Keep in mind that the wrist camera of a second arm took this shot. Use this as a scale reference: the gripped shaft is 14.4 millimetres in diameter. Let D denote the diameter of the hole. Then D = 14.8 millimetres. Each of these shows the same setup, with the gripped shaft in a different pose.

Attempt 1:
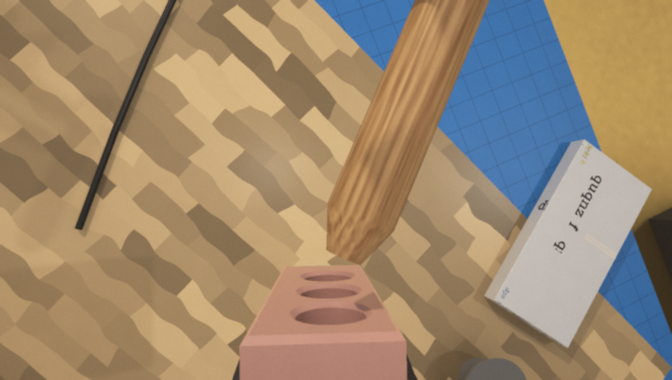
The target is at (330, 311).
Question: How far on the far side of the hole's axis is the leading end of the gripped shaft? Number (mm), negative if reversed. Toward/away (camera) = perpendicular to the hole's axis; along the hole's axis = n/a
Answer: -3.5

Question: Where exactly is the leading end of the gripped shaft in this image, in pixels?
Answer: (343, 257)

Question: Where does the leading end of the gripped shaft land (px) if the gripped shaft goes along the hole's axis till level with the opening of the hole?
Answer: (344, 316)

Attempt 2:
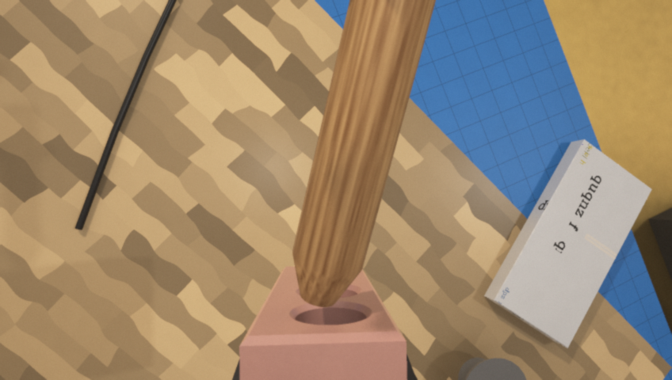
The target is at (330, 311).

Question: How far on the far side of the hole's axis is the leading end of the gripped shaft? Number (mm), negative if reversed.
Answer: -1.0

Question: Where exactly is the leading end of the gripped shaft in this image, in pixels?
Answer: (318, 296)

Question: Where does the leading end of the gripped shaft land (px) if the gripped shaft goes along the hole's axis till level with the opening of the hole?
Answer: (318, 313)

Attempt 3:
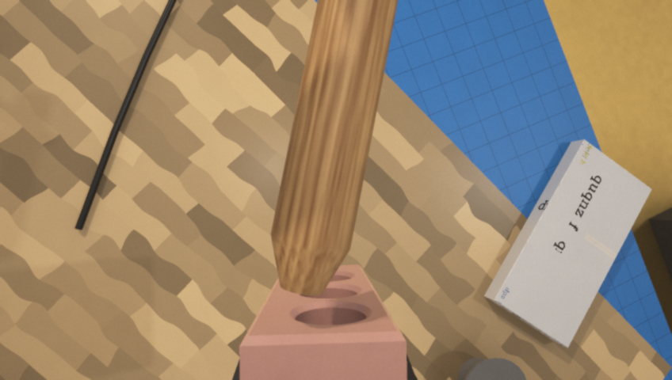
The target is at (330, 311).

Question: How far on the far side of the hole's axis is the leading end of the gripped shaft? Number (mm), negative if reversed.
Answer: -11.6

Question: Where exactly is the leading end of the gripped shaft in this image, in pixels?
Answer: (301, 289)

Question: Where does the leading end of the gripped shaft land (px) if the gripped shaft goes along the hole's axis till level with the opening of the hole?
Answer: (301, 331)
